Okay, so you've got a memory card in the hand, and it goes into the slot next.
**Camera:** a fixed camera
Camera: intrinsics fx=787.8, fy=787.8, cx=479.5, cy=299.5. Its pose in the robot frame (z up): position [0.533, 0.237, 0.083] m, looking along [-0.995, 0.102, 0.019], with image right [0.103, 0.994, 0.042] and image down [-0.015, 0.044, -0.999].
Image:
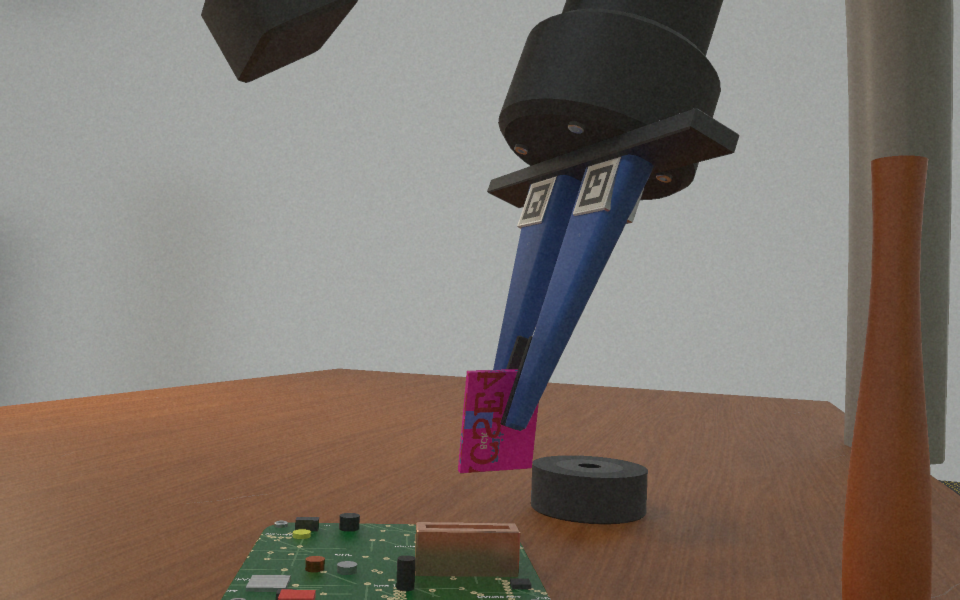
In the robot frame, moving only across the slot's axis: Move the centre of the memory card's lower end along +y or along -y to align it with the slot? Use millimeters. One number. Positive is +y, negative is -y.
-7.4
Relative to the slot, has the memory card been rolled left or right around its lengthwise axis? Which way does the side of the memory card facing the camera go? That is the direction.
Right
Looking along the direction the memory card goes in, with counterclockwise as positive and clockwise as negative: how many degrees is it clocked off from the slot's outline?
16°
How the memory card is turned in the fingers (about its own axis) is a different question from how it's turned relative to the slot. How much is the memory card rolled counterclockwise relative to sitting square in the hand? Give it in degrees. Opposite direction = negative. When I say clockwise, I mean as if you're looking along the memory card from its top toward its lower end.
-3
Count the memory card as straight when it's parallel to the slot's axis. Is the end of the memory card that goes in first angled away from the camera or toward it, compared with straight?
away
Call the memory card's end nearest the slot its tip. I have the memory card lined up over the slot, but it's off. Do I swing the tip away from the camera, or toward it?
Toward the camera.
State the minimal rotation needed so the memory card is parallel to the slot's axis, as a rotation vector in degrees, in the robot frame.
[2, -12, 0]
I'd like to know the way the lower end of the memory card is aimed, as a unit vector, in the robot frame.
[-0.21, -0.03, -0.98]
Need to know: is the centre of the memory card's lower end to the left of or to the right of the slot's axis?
Right
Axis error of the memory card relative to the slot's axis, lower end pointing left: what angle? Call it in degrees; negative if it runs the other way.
3
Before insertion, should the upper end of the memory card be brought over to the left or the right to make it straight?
left
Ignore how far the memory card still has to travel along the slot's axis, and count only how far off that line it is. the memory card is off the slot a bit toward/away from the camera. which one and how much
toward, 2.8 mm
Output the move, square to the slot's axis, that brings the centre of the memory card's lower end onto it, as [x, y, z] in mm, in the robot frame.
[-3.7, -7.4, 0.0]
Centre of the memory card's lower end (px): (495, 469)
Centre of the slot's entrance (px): (467, 526)
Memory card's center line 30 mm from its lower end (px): (504, 376)
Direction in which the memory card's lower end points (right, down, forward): [-0.09, 0.98, 0.19]
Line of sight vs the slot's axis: 75°
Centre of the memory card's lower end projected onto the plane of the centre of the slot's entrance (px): (492, 530)
